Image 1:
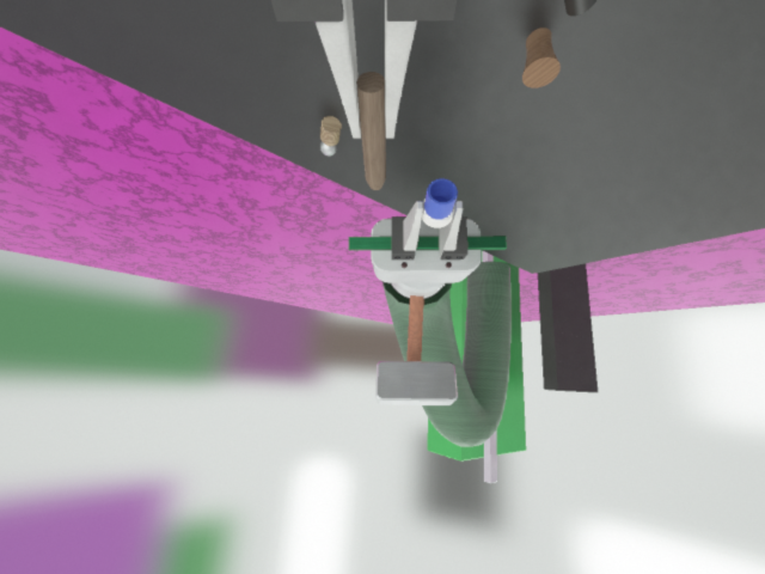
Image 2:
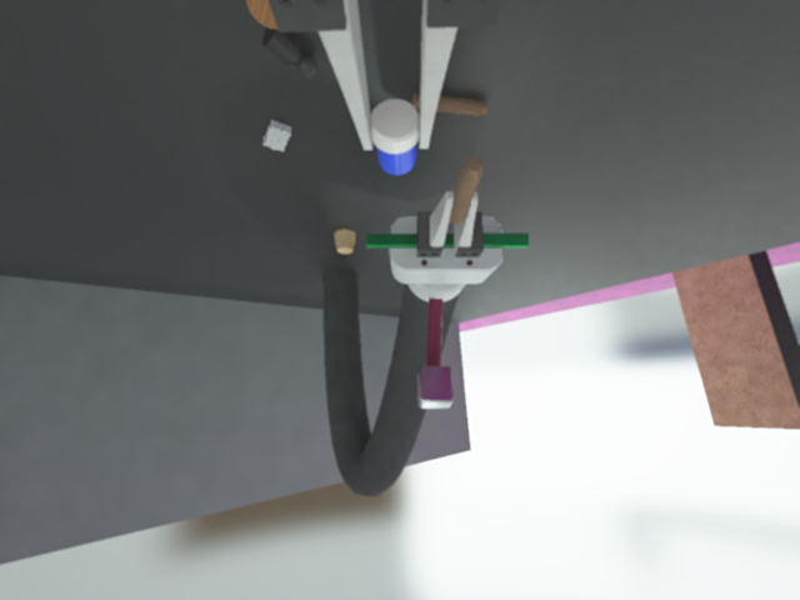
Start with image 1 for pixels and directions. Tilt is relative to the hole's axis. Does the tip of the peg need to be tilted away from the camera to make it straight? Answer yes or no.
yes
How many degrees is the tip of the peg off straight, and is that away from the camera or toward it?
3°, toward the camera
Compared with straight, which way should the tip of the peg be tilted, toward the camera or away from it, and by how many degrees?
Away from the camera, 3°
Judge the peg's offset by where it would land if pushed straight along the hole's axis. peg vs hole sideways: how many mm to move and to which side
34.5 mm, right
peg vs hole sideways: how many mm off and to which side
34.5 mm, left
